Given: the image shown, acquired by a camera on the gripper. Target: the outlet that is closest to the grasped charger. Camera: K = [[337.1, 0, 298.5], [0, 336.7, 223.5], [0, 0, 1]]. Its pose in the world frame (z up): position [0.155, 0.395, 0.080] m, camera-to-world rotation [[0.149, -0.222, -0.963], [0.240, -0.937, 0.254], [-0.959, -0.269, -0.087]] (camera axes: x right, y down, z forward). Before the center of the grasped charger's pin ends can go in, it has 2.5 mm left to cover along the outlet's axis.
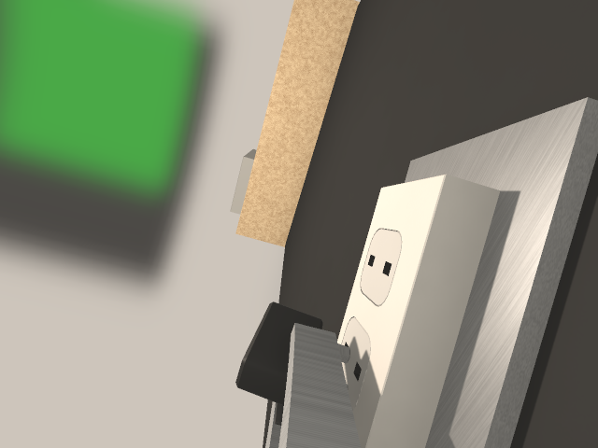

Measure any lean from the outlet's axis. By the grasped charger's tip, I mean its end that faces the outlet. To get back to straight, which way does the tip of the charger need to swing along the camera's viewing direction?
Away from the camera
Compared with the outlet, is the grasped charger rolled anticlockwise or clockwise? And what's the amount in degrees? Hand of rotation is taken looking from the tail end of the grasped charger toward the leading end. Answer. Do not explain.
20° clockwise
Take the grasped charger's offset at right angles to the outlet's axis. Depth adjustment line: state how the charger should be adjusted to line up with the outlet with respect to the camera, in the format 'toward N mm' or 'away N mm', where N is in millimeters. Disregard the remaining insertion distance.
away 6.1 mm
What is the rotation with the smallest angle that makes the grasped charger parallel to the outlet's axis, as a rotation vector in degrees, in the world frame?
[6, 8, 0]
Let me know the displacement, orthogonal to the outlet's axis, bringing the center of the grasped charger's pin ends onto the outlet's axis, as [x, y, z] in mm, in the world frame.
[-6.6, 5.3, 0.0]
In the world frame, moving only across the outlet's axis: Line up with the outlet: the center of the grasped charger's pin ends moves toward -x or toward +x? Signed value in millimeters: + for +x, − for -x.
-6.6
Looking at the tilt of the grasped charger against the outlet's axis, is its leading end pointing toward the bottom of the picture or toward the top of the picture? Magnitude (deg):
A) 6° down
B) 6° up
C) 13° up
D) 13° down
A
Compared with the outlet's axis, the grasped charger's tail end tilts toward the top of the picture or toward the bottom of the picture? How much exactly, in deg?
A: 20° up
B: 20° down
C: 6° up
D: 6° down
C
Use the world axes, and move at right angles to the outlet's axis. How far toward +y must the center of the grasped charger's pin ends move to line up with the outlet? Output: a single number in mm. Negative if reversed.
5.3
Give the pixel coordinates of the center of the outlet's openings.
(351, 359)
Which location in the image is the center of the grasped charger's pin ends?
(347, 373)
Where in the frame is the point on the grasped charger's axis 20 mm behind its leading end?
(303, 357)
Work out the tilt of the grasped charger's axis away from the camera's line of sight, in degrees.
79
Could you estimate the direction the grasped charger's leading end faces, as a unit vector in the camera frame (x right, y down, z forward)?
[0.94, 0.33, -0.07]
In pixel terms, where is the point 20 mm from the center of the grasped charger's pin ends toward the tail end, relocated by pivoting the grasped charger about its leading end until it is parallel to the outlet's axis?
(302, 362)
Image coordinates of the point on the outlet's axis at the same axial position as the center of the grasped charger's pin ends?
(346, 358)
